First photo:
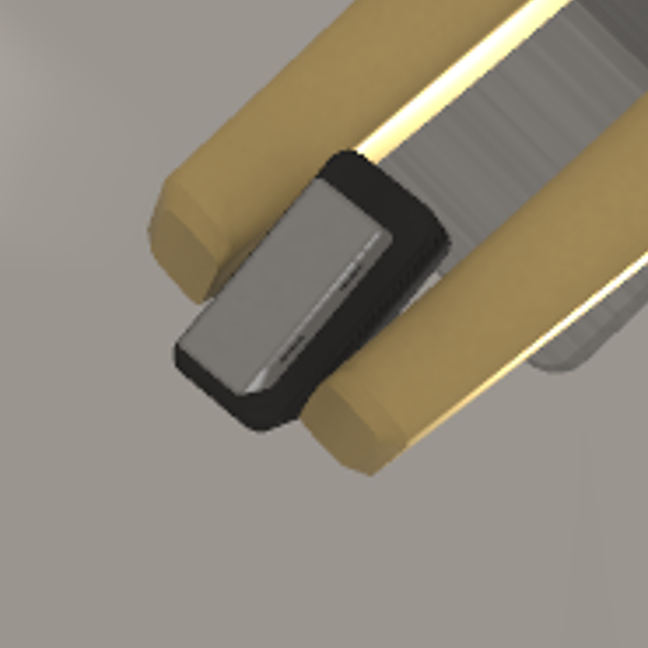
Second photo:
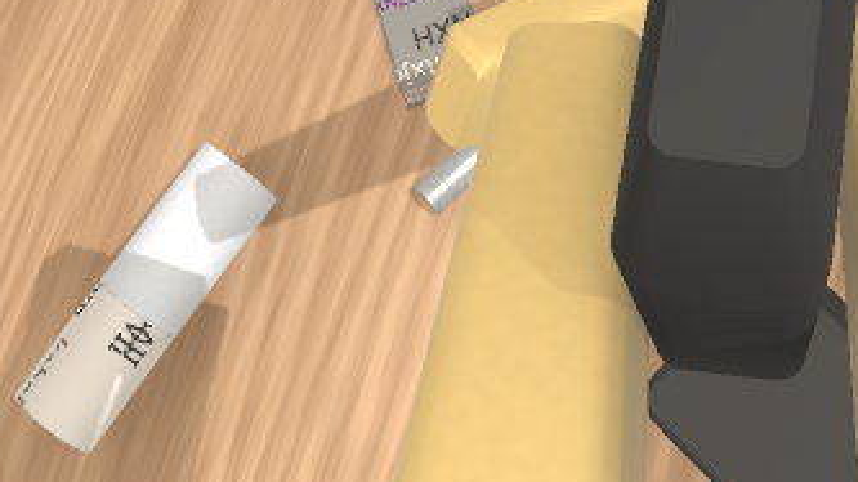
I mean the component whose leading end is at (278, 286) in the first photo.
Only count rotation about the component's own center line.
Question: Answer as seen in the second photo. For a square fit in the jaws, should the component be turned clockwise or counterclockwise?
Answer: counterclockwise
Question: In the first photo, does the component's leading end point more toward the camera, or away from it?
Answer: toward
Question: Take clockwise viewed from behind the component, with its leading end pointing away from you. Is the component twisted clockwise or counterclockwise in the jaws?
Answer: clockwise
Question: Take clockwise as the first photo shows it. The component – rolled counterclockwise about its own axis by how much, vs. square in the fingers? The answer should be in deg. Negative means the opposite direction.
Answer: +8.2
